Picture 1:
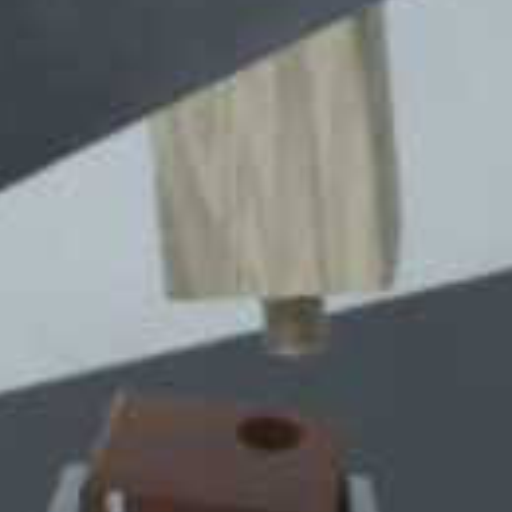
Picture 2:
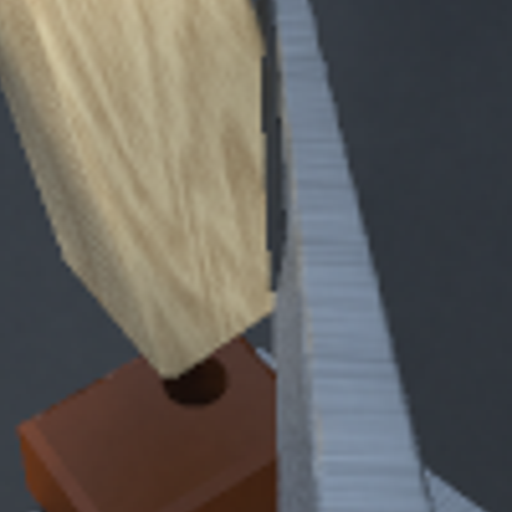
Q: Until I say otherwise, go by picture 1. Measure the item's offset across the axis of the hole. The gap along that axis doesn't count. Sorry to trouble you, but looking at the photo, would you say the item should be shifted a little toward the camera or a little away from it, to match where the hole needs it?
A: away
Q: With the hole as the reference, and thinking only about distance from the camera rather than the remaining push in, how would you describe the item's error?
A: Closer to the camera than the target
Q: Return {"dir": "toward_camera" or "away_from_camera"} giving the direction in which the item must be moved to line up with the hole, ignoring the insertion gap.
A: {"dir": "away_from_camera"}
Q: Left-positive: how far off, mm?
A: -2.5 mm
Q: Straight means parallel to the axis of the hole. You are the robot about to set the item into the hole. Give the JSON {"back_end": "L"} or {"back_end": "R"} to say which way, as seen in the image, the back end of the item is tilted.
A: {"back_end": "L"}
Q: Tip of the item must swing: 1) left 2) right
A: 1
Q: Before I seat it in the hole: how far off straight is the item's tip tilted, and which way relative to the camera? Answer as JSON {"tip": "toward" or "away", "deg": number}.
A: {"tip": "toward", "deg": 7}
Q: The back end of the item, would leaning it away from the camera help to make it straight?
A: No
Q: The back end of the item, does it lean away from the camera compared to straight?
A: Yes
